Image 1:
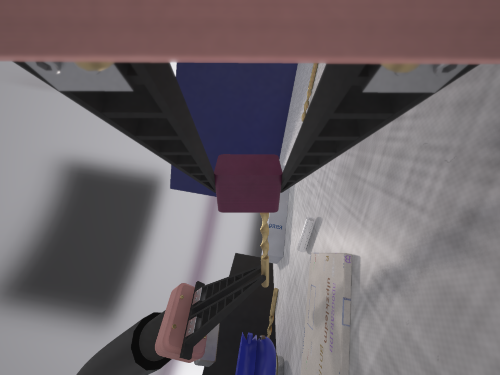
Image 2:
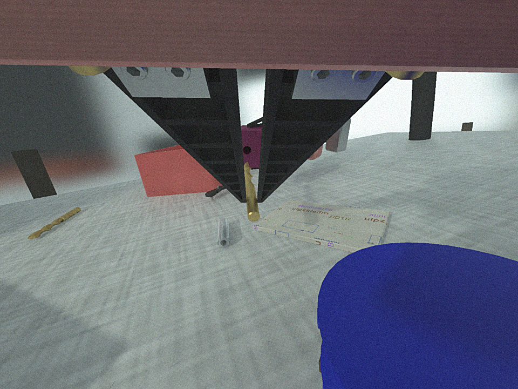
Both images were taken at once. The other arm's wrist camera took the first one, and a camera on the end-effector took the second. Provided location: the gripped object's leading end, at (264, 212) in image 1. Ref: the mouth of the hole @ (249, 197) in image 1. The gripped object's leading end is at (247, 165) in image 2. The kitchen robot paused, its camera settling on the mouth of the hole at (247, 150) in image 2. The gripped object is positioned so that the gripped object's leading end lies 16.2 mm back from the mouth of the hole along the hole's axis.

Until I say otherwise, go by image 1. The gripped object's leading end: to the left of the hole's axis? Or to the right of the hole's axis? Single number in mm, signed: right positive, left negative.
12.3
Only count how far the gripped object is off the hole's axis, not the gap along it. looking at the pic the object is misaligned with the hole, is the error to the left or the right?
to the right
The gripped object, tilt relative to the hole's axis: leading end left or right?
left
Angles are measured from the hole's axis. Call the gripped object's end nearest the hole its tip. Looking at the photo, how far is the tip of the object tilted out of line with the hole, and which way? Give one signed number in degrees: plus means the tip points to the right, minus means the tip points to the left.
-3°
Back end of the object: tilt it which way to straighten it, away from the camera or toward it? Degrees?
Away from the camera, 3°
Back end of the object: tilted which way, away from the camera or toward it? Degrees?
Toward the camera, 3°
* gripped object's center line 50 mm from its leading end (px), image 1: (264, 254)
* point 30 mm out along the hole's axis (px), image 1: (249, 224)
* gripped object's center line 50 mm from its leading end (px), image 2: (249, 186)
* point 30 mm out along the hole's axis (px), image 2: (246, 157)
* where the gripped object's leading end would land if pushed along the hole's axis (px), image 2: (247, 161)
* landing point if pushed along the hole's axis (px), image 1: (265, 197)
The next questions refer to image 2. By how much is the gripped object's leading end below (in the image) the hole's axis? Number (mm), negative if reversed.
12.3
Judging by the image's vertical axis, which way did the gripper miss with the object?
Down
